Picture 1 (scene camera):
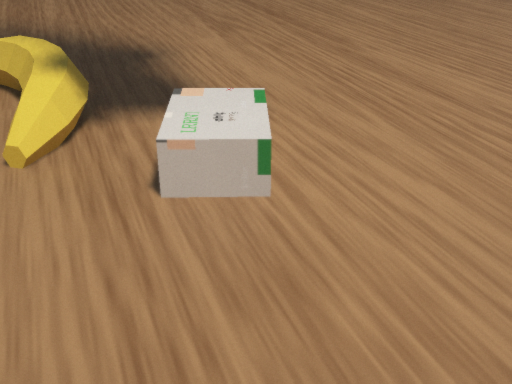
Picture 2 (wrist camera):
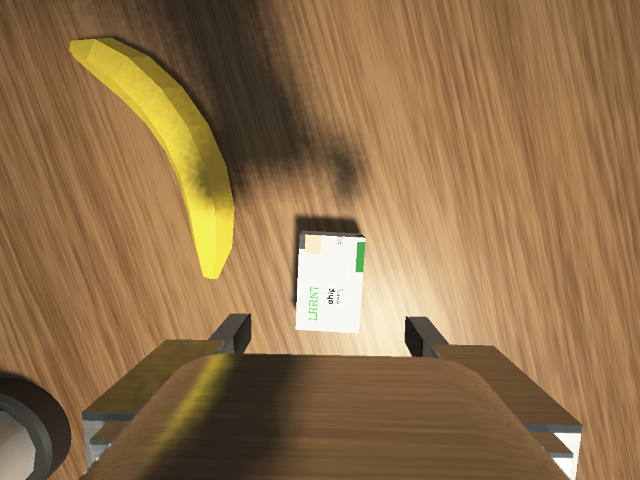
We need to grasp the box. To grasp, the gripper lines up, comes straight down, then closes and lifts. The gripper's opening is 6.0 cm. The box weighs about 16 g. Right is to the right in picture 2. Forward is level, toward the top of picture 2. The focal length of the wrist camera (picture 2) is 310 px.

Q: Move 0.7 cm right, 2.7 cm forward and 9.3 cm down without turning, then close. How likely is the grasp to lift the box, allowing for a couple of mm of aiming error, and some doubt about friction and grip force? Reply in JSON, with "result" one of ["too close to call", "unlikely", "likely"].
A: {"result": "too close to call"}

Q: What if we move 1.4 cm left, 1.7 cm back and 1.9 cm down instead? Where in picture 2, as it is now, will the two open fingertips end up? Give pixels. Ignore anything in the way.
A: (233, 344) and (363, 346)

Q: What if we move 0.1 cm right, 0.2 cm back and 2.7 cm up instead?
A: (233, 367) and (429, 371)
